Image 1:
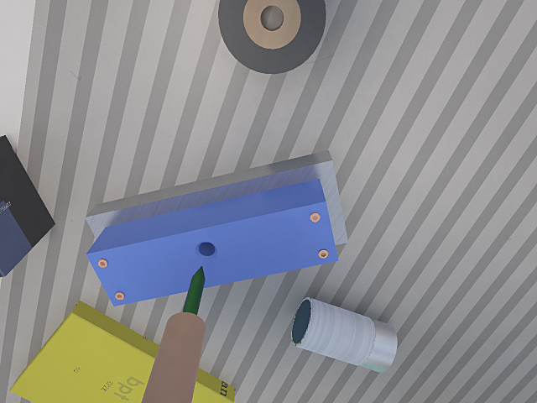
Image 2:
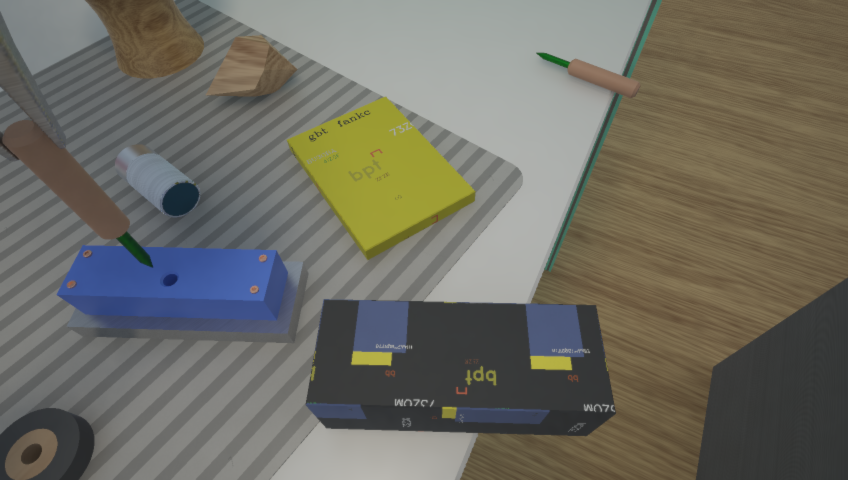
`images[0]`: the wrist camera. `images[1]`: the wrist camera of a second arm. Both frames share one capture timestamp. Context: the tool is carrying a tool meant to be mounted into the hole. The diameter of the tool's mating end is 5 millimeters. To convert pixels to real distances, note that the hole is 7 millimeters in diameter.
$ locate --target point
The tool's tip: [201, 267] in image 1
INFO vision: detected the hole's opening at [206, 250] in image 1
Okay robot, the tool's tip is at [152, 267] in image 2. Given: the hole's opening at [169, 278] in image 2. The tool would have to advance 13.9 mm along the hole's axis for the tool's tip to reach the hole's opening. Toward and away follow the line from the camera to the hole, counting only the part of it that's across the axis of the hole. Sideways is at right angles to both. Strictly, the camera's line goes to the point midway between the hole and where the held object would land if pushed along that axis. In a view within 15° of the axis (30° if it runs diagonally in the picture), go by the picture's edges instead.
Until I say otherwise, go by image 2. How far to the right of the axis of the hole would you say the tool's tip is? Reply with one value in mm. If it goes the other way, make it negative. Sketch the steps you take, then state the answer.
Tip at [152, 267], hole at [169, 278]
Gap along the axis ≈ 13.9 mm
Pushed straight in, it lands at [167, 281]
Its miss has a component of 3.6 px to the left
Scale that way ≈ 2.25 px/mm
Offset = 3.6 / 2.25 = 1.6 mm
=> -1.6
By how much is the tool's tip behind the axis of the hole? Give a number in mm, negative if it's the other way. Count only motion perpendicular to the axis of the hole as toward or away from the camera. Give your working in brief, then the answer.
Image 2: tip at [152, 267], hole at [169, 278]
Image 1: tip at [201, 267], hole at [206, 250]
Let g be the gap along the axis, d the offset away from image 2's camera, and s the offset to the right in image 2
s ≈ -1.6 mm
In image 2 it looks 8.8 mm out along the axis: 0.65 g + 0.76 d = 8.8
In image 1 it looks -0.2 mm across the axis (right is positive): 0.99 d - 0.15 s = -0.2
Solving: g = 14.1 mm, d = -0.4 mm
=> -0.4
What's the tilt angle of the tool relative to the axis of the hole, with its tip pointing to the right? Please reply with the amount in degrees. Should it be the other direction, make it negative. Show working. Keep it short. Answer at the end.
Tip at [152, 267]
50 mm back along its center line: [86, 198]
If it were straight, that would be at [84, 199]
The difference has a component of 1.7 px to the right
At about 2.99 px/mm, that's 1.7 / 2.99 = 0.6 mm
Its back end leans asin(0.6 / 50) = 1° that way, so its tip points to the left
=> -1
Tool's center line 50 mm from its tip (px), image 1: [173, 376]
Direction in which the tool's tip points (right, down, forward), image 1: [0.01, -0.45, 0.89]
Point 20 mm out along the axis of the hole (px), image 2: [148, 257]
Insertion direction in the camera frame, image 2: [0.01, 0.55, 0.84]
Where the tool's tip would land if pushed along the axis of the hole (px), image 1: [206, 247]
